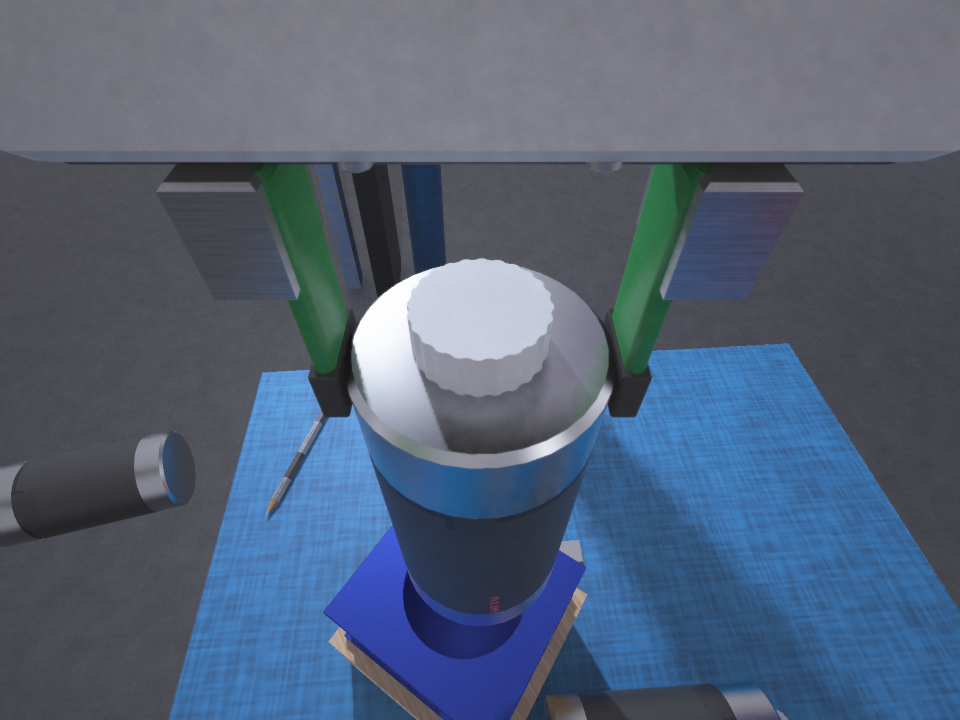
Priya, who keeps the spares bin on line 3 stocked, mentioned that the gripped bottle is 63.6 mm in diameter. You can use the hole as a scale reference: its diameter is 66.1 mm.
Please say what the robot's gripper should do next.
Move the gripped bottle 7.9 mm left and 1.9 mm to the far side. Then slide it straight in.
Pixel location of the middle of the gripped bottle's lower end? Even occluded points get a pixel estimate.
(479, 546)
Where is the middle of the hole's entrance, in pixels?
(464, 588)
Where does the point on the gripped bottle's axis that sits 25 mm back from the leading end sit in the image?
(479, 523)
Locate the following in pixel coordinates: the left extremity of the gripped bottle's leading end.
(410, 549)
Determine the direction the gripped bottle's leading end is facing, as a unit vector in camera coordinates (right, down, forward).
[0.00, 0.65, 0.76]
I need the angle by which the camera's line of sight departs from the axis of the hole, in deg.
16
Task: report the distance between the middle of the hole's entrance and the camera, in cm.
29.4 cm
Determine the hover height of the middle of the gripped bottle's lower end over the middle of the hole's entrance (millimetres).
65.2
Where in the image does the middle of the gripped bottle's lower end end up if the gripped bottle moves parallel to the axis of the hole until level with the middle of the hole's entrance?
(479, 591)
